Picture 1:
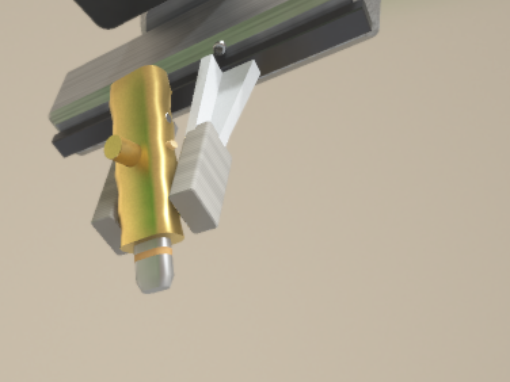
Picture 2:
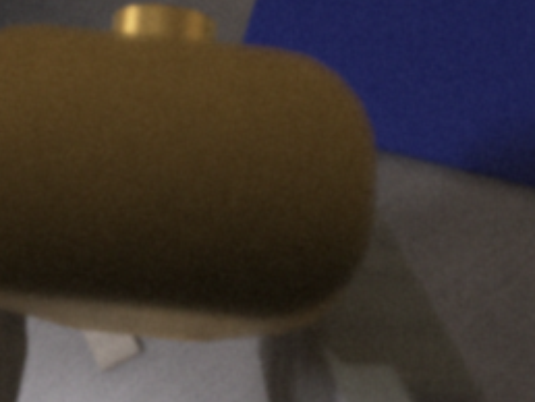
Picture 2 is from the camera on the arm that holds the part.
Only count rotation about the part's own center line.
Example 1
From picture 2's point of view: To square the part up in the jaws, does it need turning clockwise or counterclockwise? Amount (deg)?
6 deg counterclockwise
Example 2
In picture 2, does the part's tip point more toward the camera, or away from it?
Away
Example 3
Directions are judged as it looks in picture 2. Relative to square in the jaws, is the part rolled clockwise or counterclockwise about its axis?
Clockwise
